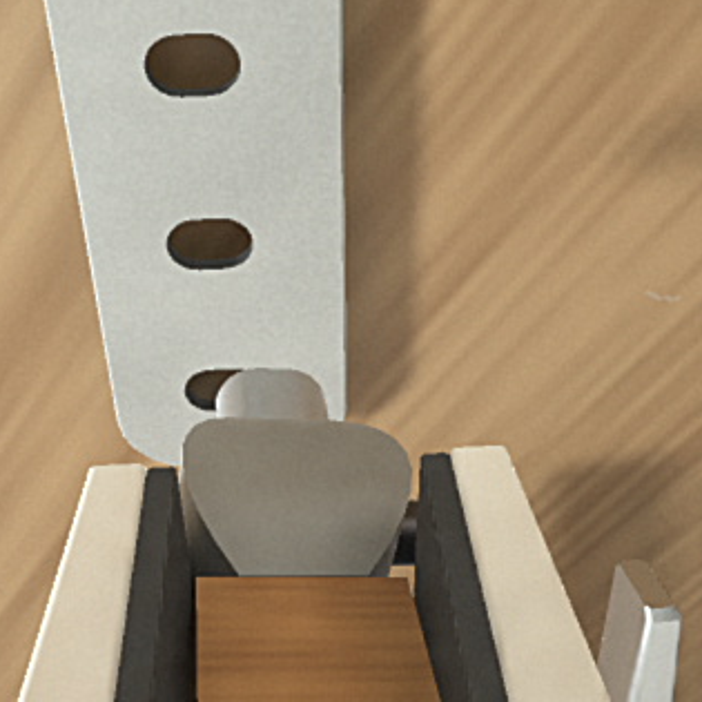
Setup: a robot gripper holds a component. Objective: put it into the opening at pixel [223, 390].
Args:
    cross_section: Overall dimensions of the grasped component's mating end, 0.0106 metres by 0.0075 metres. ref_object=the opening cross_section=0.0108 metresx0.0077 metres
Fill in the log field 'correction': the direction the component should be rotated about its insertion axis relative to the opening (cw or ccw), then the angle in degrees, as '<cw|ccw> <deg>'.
ccw 10.9
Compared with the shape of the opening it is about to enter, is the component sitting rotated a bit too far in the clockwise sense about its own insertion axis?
Yes
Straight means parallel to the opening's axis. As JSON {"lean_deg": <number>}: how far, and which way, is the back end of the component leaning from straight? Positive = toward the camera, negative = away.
{"lean_deg": 4.5}
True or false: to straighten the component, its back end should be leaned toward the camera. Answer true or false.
false
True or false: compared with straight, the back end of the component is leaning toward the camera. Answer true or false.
true
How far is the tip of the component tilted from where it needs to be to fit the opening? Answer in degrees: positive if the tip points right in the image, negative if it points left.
-4.7°
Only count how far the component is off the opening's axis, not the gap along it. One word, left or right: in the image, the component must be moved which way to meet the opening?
left
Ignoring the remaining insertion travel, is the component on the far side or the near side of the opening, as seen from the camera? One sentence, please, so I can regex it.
It is on the near side.
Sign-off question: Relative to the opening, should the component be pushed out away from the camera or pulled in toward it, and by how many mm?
Out away from the camera, 24.4 mm
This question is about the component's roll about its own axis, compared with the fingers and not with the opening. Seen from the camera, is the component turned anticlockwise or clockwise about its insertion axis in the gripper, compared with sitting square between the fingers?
Clockwise
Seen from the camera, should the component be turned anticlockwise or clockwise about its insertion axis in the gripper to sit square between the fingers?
Anticlockwise
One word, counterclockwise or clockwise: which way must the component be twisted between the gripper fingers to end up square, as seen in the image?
counterclockwise
